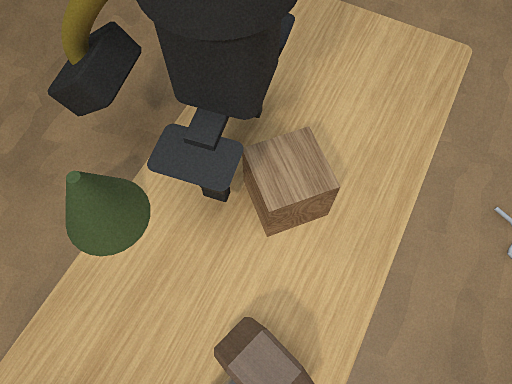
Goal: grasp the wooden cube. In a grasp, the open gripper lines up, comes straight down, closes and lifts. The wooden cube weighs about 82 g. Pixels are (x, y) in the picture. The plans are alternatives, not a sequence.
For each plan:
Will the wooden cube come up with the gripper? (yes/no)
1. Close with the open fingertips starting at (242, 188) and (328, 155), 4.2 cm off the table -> yes
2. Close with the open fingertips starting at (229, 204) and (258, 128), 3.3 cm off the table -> no
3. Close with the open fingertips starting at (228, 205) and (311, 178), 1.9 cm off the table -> no
